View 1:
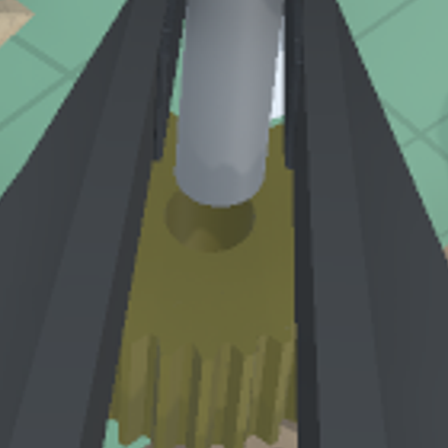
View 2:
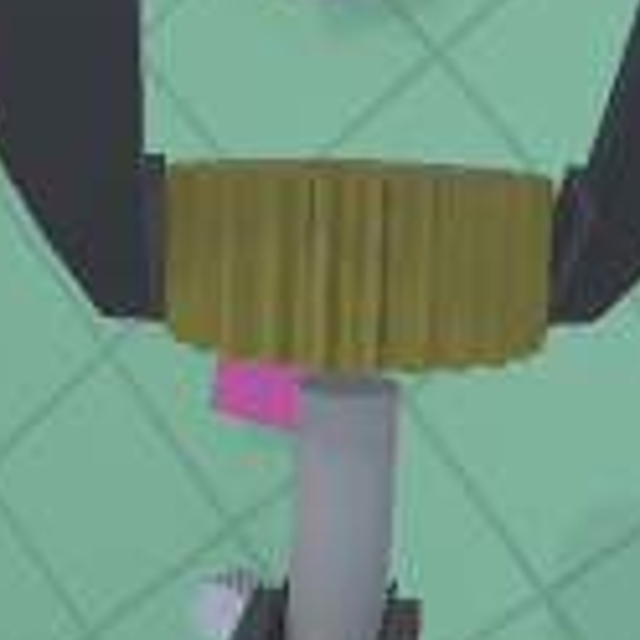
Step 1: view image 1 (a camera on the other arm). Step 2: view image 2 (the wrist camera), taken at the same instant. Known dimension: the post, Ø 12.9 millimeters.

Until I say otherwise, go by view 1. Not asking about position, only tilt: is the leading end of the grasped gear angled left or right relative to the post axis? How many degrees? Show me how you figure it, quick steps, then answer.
Leading end at [210, 214]
10 mm back along its center line: [205, 264]
If it were straight, that would be at [205, 264]
The difference has a component of 0.0 px left
At about 6.71 px/mm, that's 0.0 / 6.71 = 0.0 mm
Its tail end leans asin(0.0 / 10) = 0° that way
Answer: 0°
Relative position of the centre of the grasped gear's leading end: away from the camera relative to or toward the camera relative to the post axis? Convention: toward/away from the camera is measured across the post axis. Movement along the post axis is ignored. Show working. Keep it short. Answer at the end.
View 1: leading end at [210, 214], post at [219, 171]
View 2: leading end at [355, 330], post at [347, 384]
Let g be the gap along the axis, d the offset away from view 1's camera, and s the offset to the right in view 1
s ≈ -0.8 mm
In view 1 it looks 5.9 mm out along the axis: 0.71 g - 0.7 d = 5.9
In view 2 it looks 6.5 mm out along the axis: 0.97 g + 0.24 d + 0.03 s = 6.5
Solving: g = 7.0 mm, d = -1.3 mm
Answer: toward
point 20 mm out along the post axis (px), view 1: [210, 272]
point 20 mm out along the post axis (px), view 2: [353, 222]
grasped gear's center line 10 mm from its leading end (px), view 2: [358, 248]
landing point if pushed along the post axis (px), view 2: [353, 387]
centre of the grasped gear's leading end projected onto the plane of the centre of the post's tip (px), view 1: [213, 177]
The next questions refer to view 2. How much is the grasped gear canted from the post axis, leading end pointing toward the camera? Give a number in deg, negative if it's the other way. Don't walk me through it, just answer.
0
